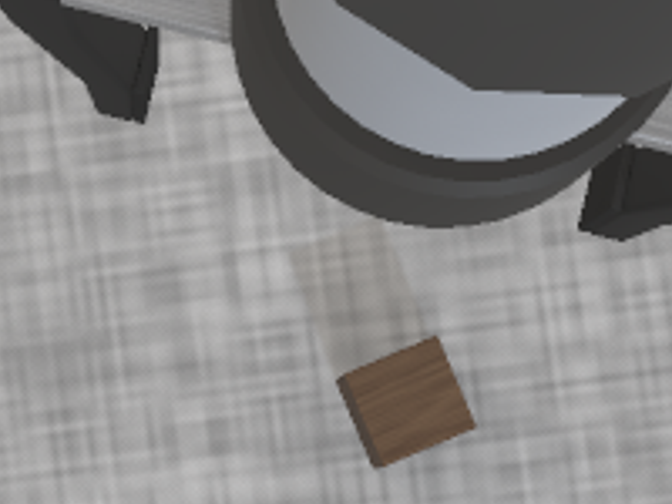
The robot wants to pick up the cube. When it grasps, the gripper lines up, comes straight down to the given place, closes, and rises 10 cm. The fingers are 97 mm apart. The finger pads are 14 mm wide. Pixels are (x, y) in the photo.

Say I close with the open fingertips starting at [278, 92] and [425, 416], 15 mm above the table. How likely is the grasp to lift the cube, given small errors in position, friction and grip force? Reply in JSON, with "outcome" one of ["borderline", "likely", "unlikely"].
{"outcome": "unlikely"}
